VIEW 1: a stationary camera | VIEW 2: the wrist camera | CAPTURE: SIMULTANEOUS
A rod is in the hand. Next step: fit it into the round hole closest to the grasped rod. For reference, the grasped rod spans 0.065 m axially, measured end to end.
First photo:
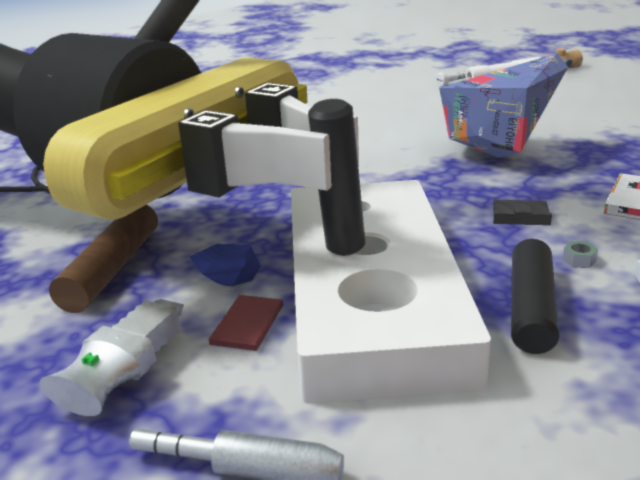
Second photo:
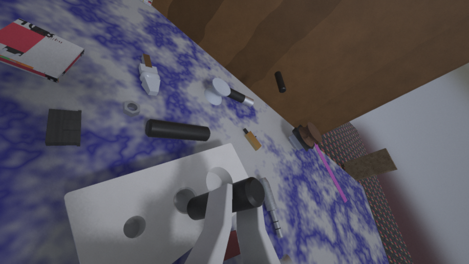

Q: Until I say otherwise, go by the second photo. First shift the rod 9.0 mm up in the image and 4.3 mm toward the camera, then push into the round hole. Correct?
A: Not yet. Tilt the rod's tail end 3.7° up in the image and 5.7° toward the camera, pivoting on its tip. Then make that move, and slide it straight in.
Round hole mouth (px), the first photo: (366, 243)
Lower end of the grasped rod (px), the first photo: (346, 246)
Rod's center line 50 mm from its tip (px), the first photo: (333, 141)
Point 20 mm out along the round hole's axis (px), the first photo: (365, 201)
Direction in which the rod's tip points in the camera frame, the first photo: [0.11, 0.83, 0.55]
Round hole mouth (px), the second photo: (186, 199)
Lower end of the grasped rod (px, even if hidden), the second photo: (195, 208)
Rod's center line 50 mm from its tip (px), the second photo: (239, 196)
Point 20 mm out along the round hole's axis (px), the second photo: (197, 194)
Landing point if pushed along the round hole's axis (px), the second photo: (194, 208)
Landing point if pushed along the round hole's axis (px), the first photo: (346, 248)
